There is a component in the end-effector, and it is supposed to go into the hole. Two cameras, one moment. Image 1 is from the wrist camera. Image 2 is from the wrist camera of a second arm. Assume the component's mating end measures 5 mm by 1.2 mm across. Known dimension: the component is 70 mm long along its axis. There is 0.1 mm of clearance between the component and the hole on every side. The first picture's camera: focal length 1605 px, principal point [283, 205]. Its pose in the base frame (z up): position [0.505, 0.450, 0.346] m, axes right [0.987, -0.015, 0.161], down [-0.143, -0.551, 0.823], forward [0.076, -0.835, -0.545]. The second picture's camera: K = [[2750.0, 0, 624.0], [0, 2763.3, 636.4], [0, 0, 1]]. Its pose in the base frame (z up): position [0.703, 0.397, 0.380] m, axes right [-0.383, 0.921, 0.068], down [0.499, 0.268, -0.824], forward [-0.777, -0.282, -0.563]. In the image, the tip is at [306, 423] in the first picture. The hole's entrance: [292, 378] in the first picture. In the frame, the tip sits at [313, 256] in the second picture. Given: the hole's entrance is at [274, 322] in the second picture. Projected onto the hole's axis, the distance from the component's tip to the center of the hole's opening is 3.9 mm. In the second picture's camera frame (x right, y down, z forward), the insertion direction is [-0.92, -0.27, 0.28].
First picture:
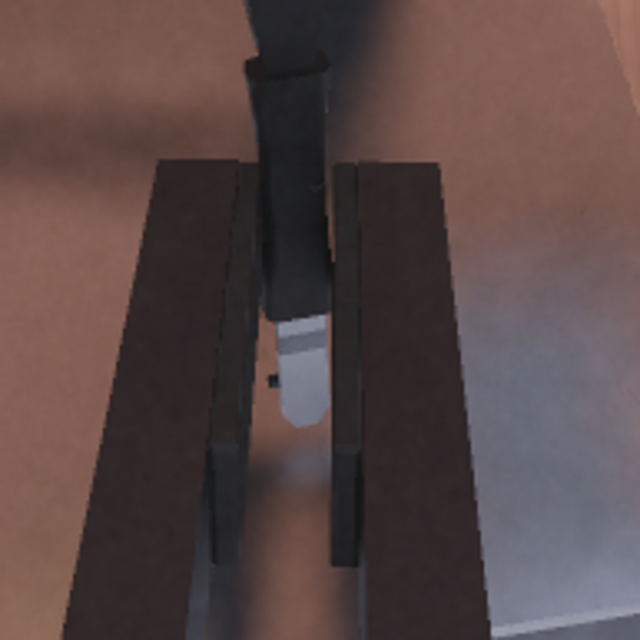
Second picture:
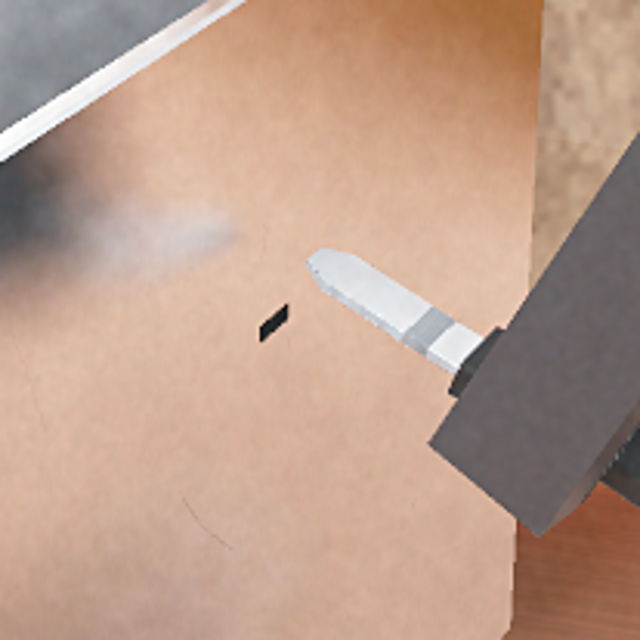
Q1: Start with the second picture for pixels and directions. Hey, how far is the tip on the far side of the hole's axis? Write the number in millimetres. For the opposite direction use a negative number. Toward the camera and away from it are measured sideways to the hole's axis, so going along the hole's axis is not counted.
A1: -3.9

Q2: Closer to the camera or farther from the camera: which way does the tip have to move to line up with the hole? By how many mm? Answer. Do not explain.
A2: 3.9 mm farther

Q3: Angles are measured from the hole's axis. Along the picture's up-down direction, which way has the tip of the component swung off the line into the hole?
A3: Upward

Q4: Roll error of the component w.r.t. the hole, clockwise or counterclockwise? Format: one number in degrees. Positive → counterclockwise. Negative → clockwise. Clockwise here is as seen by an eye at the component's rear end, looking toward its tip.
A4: 5

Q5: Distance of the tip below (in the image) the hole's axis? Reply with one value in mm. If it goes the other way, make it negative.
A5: -6.2

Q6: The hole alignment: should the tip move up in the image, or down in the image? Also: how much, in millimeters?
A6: 6.2 mm down

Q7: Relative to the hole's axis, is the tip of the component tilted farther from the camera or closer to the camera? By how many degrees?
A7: 9° closer
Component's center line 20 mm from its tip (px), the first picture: [298, 274]
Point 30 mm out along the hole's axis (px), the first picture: [289, 229]
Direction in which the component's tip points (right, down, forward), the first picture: [0.05, 0.80, 0.60]
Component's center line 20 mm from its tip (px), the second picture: [511, 384]
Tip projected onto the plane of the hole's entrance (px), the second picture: [272, 246]
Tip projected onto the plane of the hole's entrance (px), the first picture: [306, 439]

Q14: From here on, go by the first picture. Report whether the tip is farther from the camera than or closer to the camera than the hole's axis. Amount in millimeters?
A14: 7.2 mm closer
